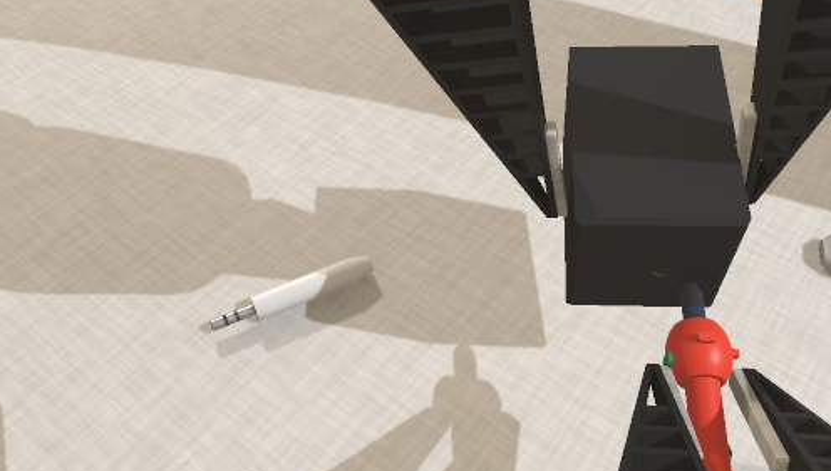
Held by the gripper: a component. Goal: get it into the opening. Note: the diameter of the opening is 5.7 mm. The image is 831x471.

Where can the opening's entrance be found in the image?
(664, 270)
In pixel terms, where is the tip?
(690, 284)
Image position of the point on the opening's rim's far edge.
(664, 276)
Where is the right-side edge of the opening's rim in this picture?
(676, 269)
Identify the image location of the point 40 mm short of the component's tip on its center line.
(710, 458)
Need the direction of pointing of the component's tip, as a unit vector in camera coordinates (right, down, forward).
[0.06, -0.83, 0.55]
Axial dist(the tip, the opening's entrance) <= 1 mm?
no
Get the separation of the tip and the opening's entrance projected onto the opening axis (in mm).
2.6 mm
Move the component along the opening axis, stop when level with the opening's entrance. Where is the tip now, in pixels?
(689, 275)
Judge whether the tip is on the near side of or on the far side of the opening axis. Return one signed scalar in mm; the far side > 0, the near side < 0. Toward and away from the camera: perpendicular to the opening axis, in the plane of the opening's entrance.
3.1
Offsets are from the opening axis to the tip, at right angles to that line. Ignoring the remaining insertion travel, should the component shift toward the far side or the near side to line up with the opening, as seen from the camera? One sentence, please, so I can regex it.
It should shift toward the near side.
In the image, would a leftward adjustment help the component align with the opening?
Yes
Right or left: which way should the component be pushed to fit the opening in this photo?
It should be pushed to the left.
